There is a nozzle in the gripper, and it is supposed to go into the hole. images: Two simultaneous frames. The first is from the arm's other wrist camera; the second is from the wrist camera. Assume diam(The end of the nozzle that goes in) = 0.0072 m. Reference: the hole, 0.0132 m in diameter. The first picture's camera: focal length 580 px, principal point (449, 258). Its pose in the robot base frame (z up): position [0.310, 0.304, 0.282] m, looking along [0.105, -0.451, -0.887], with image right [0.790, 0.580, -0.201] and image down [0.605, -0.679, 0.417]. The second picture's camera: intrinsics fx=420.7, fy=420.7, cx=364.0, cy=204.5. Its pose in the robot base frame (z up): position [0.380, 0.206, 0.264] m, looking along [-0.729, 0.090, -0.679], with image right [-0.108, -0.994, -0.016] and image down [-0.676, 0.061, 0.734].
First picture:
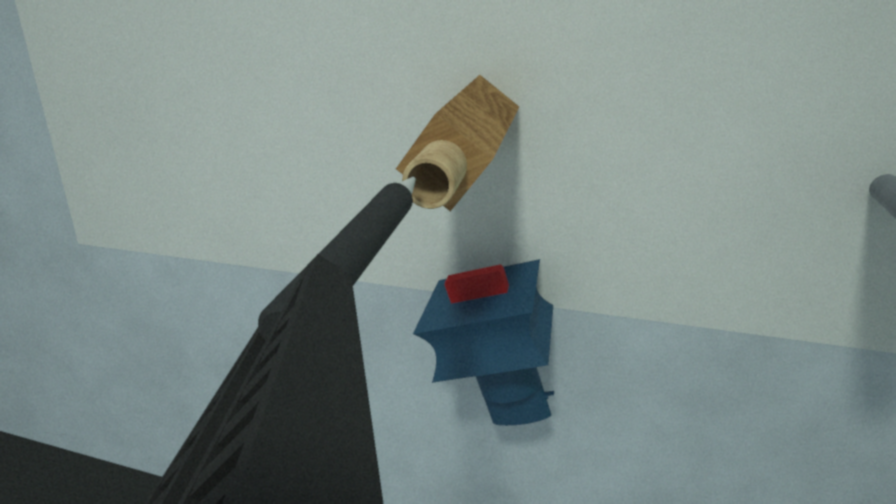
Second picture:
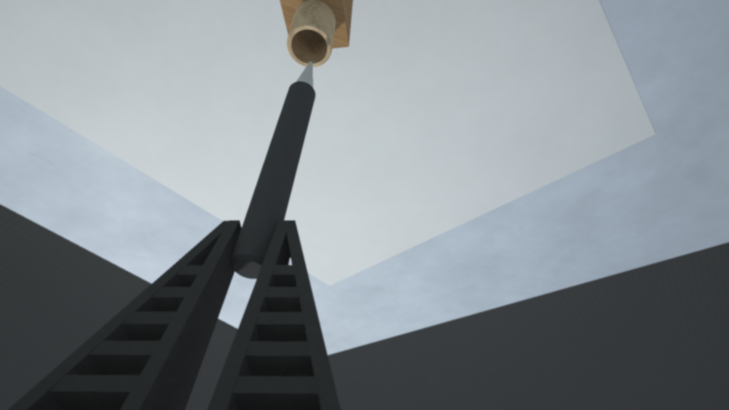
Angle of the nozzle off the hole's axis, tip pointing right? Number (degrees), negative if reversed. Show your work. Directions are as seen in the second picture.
Tip at (310, 63)
50 mm back along its center line: (284, 152)
If it were straight, that would be at (292, 152)
The difference has a component of 8.0 px left
At about 3.59 px/mm, that's 8.0 / 3.59 = 2.2 mm
Its rear end leans asin(2.2 / 50) = 3° that way, so its tip points right
Final answer: 3

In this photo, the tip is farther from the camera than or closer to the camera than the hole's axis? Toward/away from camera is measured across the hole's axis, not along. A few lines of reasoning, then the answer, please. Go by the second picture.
The second picture: tip at (310, 63), hole at (309, 47)
The first picture: tip at (413, 179), hole at (427, 183)
Let g be the gap along the axis, d the offset away from the second picture's camera, and s the offset to the right in the second picture
s ≈ 1.8 mm
In the second picture it looks 5.2 mm out along the axis: 0.47 g + 0.88 d - 0.01 s = 5.2
In the first picture it looks 1.7 mm out along the axis: 0.38 g - 0.35 d + 0.86 s = 1.7
Solving: g = 3.9 mm, d = 3.8 mm
Final answer: farther

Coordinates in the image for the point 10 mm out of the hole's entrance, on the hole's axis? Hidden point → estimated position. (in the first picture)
(419, 194)

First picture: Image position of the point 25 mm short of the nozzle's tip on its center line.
(391, 205)

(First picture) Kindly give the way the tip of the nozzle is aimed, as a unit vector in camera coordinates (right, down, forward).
[0.17, -0.39, 0.91]

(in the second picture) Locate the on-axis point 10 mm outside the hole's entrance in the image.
(306, 60)

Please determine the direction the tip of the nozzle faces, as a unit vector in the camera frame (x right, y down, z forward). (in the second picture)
[0.06, -0.73, 0.68]

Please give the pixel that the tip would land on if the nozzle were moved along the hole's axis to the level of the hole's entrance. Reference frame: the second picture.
(312, 57)

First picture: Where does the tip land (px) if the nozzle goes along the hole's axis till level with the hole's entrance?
(416, 175)
